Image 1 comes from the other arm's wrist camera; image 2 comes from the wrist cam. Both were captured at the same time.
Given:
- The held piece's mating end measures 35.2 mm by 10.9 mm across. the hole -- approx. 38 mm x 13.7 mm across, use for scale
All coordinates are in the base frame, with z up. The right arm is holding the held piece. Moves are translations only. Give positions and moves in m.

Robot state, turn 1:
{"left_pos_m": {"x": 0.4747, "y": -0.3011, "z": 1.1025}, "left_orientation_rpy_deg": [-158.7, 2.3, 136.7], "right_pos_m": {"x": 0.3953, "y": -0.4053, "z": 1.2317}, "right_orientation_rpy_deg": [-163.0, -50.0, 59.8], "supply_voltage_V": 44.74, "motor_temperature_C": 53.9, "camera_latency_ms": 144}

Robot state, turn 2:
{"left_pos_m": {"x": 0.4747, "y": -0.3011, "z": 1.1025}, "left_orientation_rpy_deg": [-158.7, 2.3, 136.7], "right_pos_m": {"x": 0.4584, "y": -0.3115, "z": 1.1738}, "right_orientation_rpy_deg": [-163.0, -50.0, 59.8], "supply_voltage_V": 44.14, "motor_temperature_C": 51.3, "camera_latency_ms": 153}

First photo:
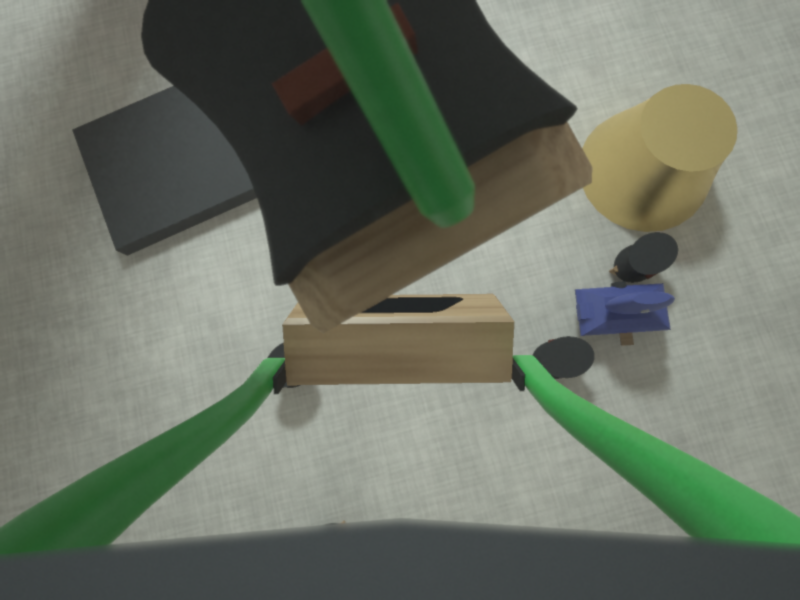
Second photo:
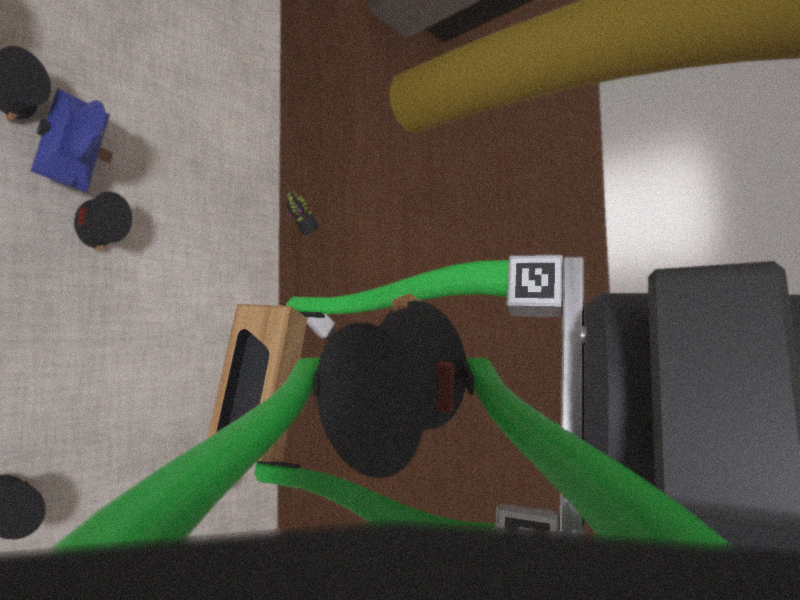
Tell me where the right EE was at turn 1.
{"x": 0.3953, "y": -0.4053, "z": 1.2317}
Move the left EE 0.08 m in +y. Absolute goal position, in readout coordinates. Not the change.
{"x": 0.4747, "y": -0.2211, "z": 1.1025}
